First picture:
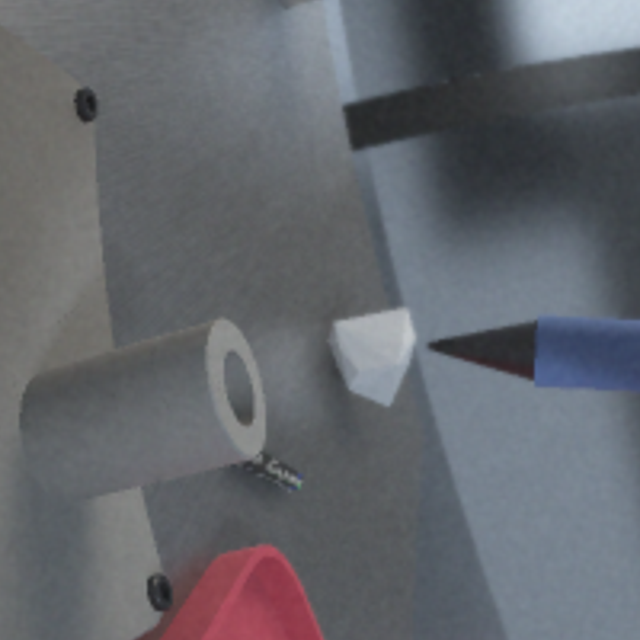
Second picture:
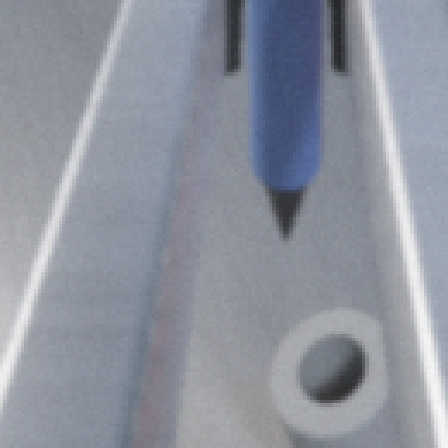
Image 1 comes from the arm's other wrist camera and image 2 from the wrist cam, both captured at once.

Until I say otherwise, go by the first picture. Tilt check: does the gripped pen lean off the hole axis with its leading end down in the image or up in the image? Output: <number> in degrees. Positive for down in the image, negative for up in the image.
-15
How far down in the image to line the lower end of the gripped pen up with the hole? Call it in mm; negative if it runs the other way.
-0.4
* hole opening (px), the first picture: (239, 388)
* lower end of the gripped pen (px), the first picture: (427, 345)
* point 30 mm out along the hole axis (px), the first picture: (427, 342)
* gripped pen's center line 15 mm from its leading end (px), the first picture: (530, 350)
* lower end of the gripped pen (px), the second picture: (286, 237)
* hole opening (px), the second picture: (332, 368)
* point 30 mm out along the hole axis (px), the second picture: (282, 237)
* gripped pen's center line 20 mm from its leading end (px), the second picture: (286, 139)
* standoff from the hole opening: 29.9 mm
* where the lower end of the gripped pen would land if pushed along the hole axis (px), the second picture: (335, 367)
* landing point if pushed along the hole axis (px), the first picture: (240, 391)
